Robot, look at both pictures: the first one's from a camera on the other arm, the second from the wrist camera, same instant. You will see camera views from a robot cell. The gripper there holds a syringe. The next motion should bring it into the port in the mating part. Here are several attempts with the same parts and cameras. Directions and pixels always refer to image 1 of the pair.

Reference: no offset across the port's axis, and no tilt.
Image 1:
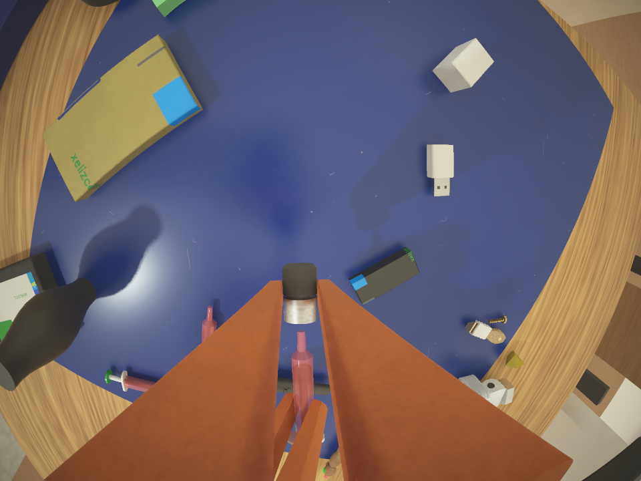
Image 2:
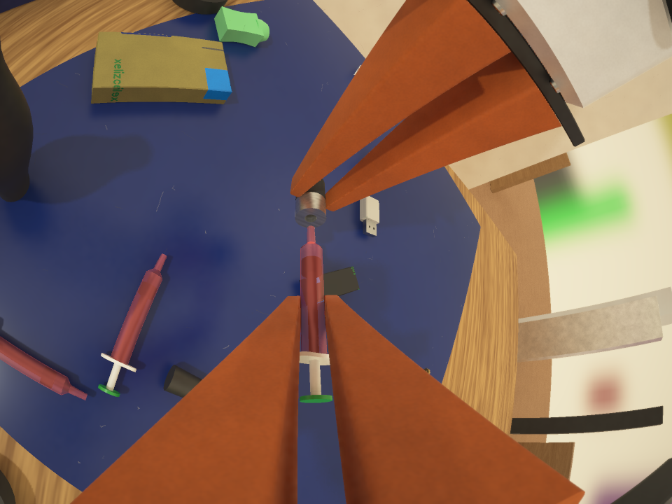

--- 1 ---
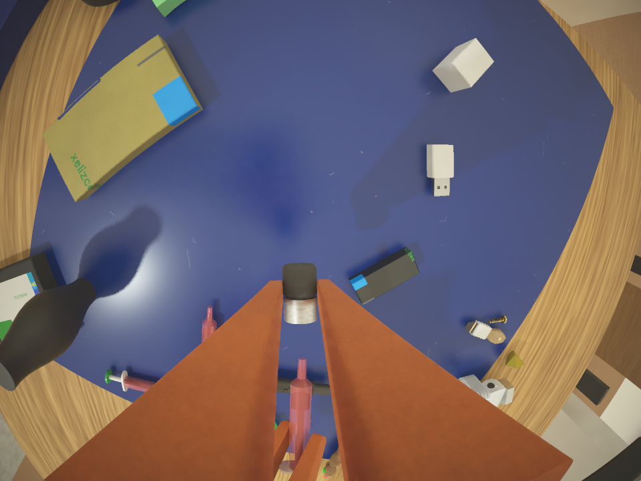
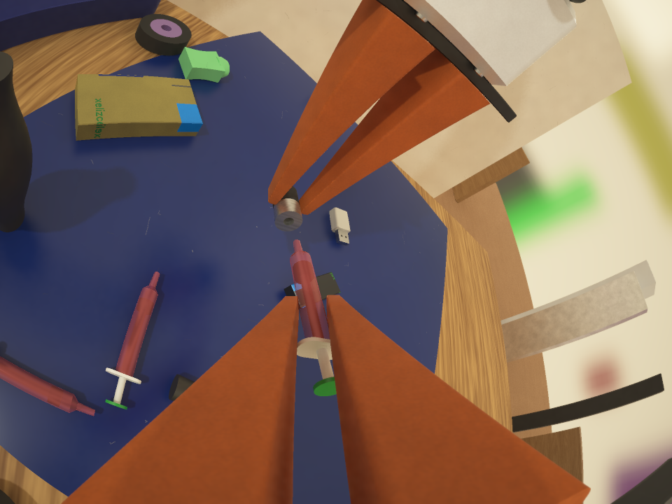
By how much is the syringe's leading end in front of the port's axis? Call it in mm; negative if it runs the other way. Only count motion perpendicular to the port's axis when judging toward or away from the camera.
3
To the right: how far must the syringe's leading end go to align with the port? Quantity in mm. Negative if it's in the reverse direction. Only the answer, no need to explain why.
0

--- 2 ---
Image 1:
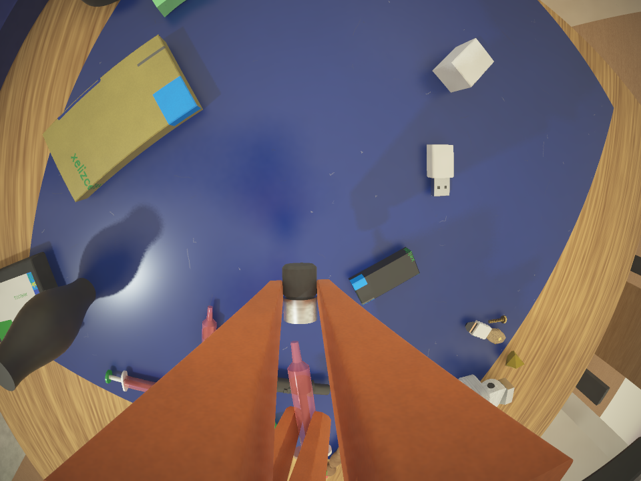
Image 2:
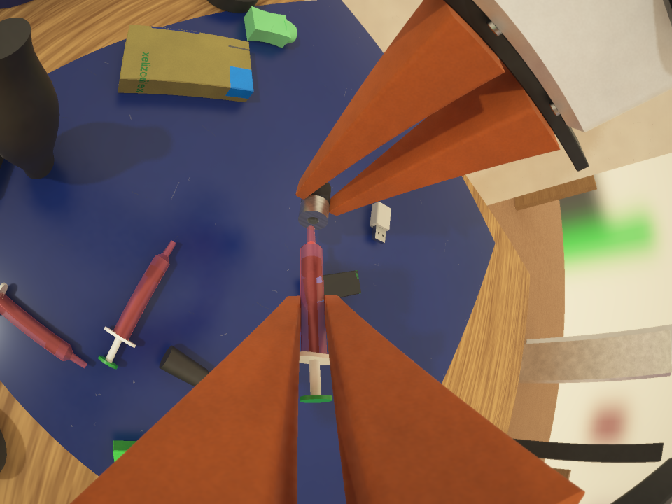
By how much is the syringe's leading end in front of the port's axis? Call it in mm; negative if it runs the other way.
5
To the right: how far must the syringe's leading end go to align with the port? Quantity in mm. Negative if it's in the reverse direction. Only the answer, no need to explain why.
3

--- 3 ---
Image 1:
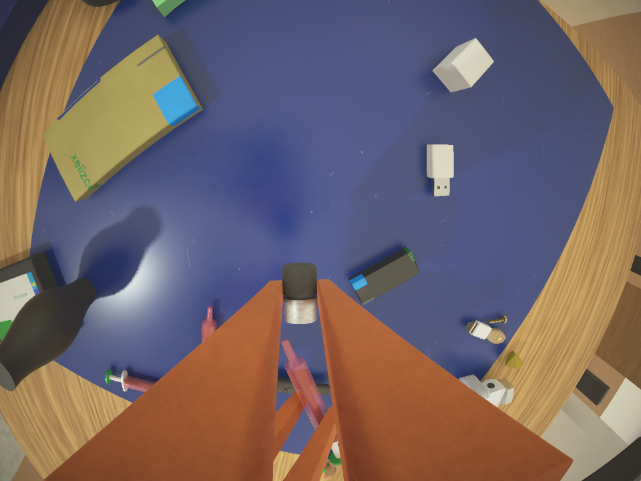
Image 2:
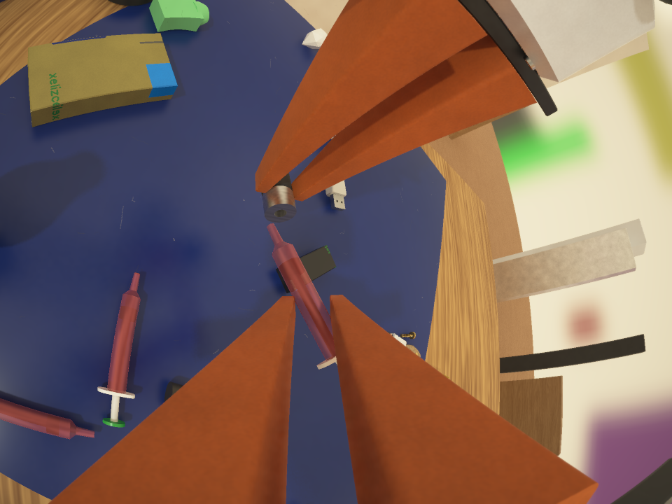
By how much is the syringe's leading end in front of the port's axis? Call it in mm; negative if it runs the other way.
2
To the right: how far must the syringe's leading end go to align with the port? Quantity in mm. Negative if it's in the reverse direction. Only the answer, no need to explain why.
7
